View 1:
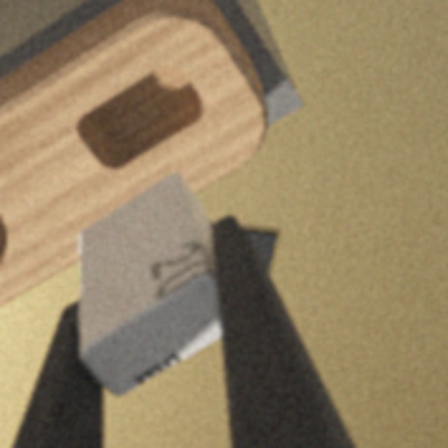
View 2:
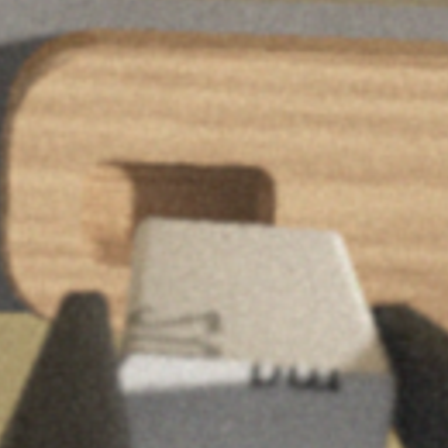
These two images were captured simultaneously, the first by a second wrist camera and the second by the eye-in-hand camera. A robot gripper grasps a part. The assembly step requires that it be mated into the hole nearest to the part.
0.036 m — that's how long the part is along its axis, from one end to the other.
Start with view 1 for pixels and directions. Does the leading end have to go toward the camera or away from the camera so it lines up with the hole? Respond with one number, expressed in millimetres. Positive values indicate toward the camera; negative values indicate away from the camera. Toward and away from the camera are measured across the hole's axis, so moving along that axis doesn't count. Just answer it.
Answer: 4

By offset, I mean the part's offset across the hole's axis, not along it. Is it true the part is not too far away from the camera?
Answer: No

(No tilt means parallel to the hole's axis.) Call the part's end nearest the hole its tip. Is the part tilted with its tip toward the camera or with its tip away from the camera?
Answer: It's tilted 5° with its tip away from the camera.

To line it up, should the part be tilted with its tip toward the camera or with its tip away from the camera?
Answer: Tilt it 5° with its tip toward the camera.

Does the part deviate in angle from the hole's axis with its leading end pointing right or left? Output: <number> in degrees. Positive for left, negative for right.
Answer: 4

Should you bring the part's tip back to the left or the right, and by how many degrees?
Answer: The right, 4°
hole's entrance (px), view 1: (140, 118)
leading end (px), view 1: (141, 221)
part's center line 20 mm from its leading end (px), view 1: (151, 279)
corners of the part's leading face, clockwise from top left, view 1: (75, 233), (177, 168), (206, 210), (106, 273)
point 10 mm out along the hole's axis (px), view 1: (140, 139)
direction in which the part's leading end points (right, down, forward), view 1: [-0.08, -0.34, 0.94]
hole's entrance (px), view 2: (178, 216)
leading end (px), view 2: (235, 267)
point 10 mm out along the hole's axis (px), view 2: (186, 236)
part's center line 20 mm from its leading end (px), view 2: (242, 342)
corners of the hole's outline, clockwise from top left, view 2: (82, 158), (280, 165), (270, 271), (78, 265)
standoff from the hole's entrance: 34 mm
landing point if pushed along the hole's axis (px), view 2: (197, 190)
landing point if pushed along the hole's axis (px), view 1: (140, 137)

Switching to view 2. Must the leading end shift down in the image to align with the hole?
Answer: yes

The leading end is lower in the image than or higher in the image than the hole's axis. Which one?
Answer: higher
